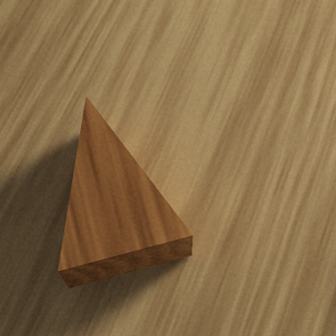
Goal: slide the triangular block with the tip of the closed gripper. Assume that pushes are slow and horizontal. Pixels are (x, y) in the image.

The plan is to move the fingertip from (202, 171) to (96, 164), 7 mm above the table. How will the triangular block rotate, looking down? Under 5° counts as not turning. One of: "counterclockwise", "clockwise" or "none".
counterclockwise
